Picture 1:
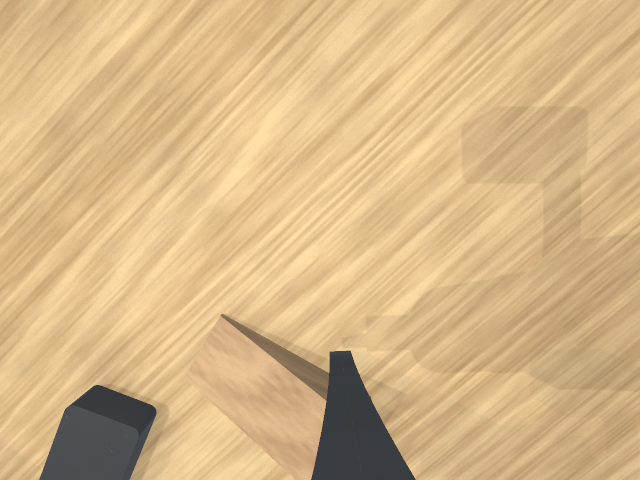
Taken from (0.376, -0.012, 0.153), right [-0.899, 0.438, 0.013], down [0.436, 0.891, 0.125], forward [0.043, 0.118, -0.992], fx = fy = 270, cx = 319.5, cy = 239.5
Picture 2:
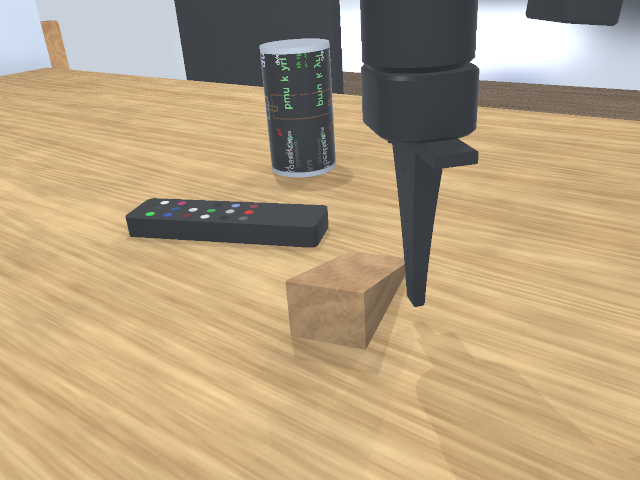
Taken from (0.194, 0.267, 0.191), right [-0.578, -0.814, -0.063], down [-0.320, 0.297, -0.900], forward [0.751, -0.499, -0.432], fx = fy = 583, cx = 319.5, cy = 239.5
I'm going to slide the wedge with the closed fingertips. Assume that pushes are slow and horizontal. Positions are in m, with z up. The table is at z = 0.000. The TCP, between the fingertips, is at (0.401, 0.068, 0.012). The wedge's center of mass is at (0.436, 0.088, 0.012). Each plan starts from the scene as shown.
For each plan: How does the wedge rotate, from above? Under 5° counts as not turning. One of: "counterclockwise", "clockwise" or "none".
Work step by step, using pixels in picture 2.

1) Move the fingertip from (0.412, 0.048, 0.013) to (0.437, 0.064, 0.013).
Center of mass: (348, 290)
Path: (426, 281) to (379, 275)
Looking along the push, its line passes 0.021 m right of the center of mass.
Pushing on the right turns it counterclockwise.
Answer: counterclockwise

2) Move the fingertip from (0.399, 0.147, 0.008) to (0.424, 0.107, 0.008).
Center of mass: (348, 290)
Path: (303, 366) to (336, 316)
The line of the push goes through the center of mass.
That leaves almost no lever to turn it.
Answer: none

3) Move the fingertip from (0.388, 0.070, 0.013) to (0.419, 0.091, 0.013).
Center of mass: (348, 290)
Path: (428, 312) to (363, 302)
Looking along the push, its line passes 0.011 m left of the center of mass.
Pushing on the left turns it clockwise.
Answer: clockwise
